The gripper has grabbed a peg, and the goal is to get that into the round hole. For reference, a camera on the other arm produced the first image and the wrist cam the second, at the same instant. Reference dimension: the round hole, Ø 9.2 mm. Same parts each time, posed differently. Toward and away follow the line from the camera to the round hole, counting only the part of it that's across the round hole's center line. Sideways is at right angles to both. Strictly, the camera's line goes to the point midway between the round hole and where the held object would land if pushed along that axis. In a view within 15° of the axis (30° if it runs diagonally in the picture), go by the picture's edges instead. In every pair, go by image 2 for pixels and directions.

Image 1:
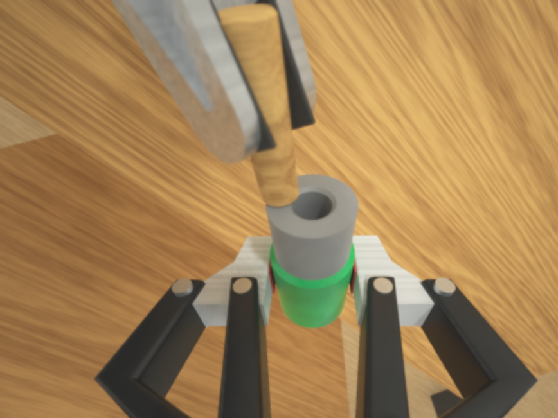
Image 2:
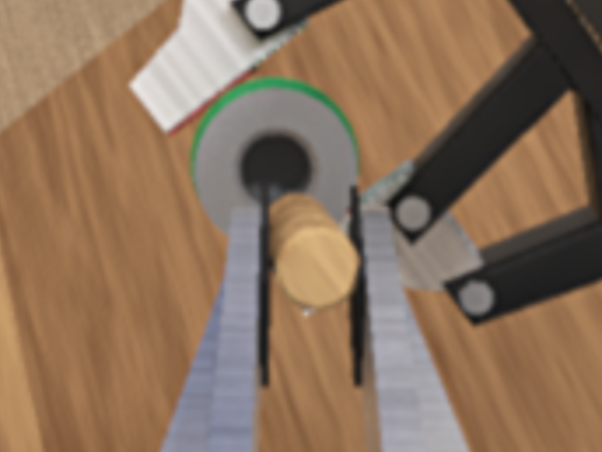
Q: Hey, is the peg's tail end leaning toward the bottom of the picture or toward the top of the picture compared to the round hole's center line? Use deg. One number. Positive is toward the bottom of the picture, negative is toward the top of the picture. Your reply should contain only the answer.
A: 2
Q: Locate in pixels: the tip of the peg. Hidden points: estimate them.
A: (296, 227)
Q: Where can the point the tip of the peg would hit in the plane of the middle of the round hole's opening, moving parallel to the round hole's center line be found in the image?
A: (296, 226)

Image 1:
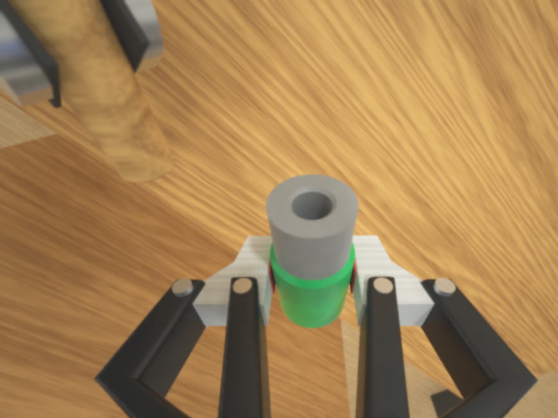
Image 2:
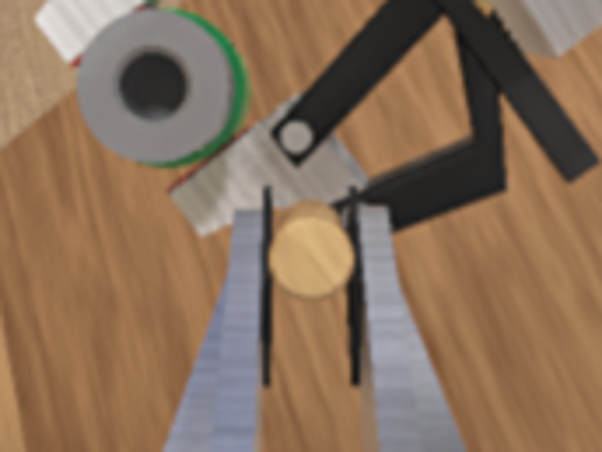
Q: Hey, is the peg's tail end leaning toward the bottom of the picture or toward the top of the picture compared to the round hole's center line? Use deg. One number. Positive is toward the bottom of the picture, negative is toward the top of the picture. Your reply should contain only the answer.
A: -1
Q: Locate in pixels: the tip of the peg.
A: (309, 233)
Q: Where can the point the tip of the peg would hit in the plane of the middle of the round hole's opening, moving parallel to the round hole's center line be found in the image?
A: (308, 223)

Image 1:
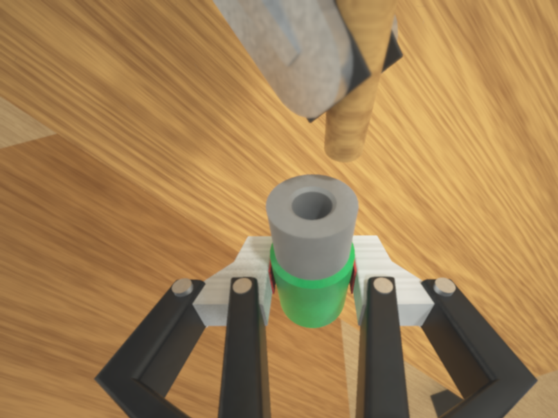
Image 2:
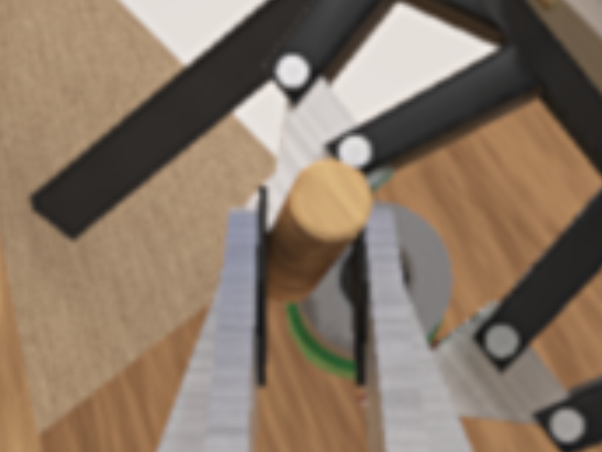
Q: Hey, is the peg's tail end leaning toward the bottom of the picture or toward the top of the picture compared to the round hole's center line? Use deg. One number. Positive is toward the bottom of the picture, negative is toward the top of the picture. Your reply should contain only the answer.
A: -7
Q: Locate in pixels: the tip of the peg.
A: (286, 271)
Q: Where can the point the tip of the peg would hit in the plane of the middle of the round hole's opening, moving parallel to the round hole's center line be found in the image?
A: (286, 277)

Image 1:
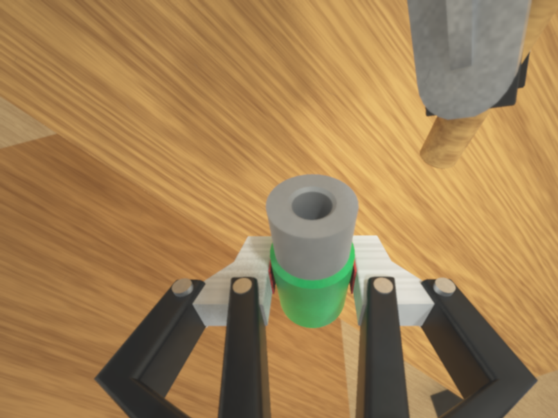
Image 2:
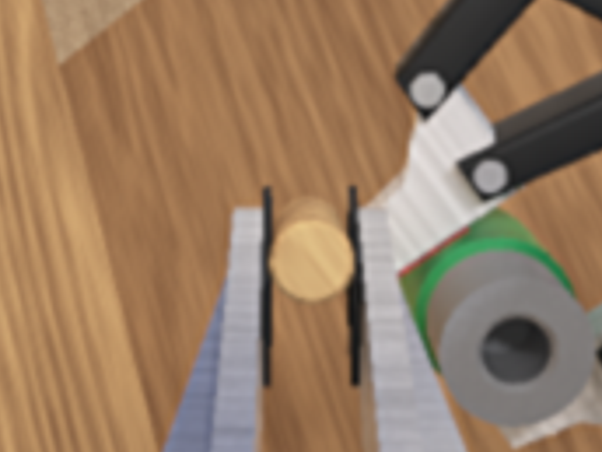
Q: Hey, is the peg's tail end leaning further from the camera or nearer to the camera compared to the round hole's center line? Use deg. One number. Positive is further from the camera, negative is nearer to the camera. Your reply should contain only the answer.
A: -5
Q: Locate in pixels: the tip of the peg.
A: (308, 231)
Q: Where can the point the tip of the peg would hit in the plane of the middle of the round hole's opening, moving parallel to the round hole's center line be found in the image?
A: (307, 226)
